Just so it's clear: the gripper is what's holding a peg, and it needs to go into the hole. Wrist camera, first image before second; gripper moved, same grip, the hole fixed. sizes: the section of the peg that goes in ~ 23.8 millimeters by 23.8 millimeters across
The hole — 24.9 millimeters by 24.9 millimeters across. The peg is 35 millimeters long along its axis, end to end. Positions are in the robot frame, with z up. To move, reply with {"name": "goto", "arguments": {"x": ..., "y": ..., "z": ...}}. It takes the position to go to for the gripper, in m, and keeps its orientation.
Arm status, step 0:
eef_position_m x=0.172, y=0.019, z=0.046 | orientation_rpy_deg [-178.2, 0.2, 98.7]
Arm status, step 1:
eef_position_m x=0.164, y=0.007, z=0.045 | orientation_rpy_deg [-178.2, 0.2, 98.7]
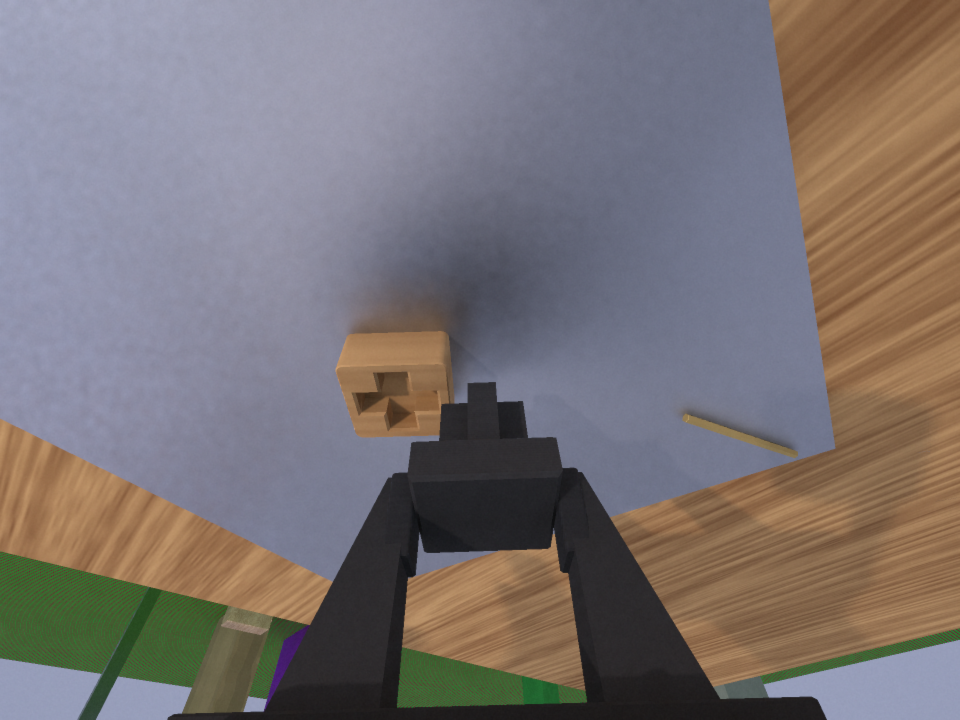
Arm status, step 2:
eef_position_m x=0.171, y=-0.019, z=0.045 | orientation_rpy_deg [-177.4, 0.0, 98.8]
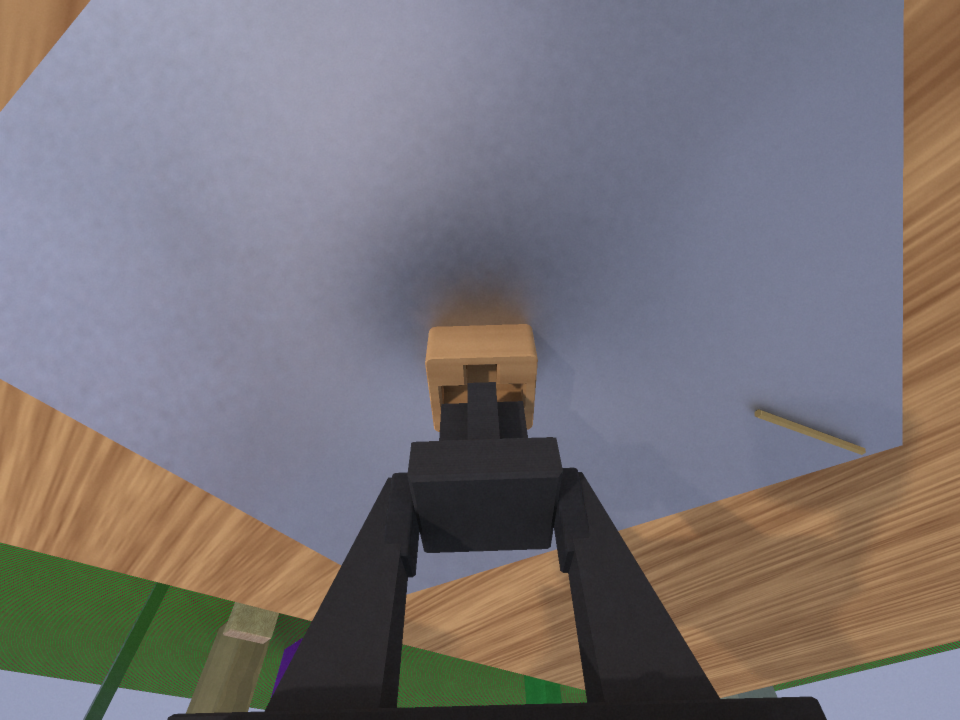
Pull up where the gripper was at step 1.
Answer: x=0.164, y=0.007, z=0.045
